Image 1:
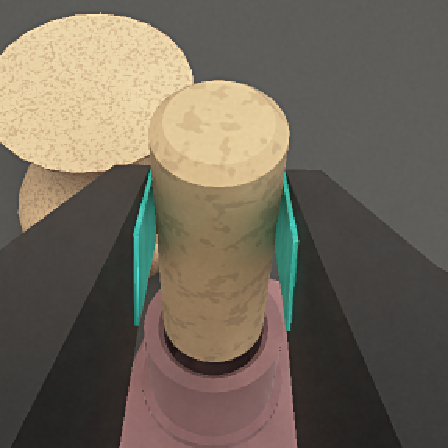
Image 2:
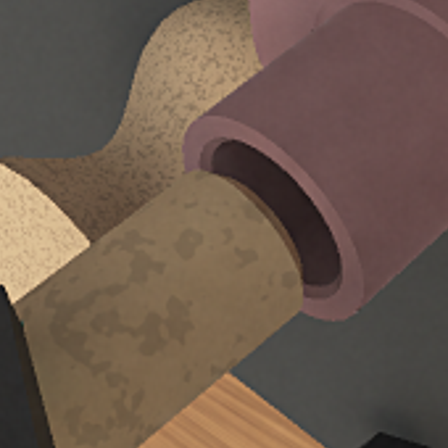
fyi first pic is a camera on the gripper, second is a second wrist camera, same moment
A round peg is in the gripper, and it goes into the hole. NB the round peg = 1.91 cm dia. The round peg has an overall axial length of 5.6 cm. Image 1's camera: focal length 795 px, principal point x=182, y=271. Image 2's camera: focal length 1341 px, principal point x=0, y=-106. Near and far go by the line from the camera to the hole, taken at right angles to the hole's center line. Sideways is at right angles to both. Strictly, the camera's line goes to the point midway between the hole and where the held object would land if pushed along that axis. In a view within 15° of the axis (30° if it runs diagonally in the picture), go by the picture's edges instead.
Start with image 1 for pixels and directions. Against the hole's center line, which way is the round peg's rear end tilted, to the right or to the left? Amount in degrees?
0°
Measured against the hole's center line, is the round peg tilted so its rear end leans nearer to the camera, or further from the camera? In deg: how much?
2° further
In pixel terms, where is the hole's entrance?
x=213, y=326
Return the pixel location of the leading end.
x=213, y=321
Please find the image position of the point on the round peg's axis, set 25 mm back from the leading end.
x=215, y=250
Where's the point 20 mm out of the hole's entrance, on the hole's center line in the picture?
x=214, y=276
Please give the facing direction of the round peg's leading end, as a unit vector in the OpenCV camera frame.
[0.02, 0.53, 0.85]
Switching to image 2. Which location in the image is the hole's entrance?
x=267, y=218
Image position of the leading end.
x=252, y=232
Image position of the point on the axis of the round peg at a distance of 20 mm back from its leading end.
x=119, y=338
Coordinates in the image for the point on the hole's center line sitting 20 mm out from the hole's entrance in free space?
x=140, y=324
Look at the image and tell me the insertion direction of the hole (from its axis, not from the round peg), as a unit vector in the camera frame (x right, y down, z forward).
[0.77, -0.46, 0.44]
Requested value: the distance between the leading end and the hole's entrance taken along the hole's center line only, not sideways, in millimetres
2.7
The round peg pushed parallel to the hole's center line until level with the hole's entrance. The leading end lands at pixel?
x=269, y=219
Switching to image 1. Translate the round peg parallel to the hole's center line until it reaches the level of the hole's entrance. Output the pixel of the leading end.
x=213, y=327
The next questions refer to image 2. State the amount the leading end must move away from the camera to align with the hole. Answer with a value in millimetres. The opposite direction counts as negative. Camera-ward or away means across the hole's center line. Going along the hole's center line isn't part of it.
+0.2
